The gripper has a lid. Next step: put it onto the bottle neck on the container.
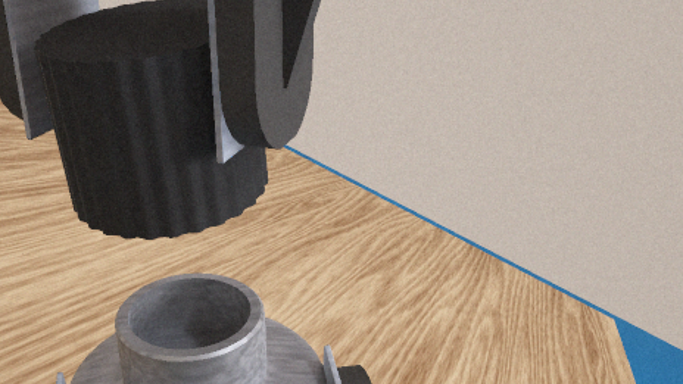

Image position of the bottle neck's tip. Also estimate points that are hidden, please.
[189, 310]

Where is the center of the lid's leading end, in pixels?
[170, 185]

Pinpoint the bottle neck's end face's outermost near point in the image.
[194, 355]

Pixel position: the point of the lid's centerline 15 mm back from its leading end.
[155, 98]

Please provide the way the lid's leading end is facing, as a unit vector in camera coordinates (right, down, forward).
[0.13, 0.88, 0.46]

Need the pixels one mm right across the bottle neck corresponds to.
6.1

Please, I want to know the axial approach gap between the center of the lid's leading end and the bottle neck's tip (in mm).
20.5

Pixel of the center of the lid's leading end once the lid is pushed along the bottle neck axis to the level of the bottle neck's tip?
[181, 294]

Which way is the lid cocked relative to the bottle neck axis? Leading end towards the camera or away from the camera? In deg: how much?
4° away

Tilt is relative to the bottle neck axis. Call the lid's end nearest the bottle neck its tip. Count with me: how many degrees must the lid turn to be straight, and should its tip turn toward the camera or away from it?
4 degrees, toward the camera.

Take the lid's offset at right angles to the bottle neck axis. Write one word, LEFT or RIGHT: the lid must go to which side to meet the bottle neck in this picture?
RIGHT

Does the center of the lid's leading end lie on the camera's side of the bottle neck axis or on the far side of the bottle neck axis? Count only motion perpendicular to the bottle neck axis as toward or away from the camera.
Far side

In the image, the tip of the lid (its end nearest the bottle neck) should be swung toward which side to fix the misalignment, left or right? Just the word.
left
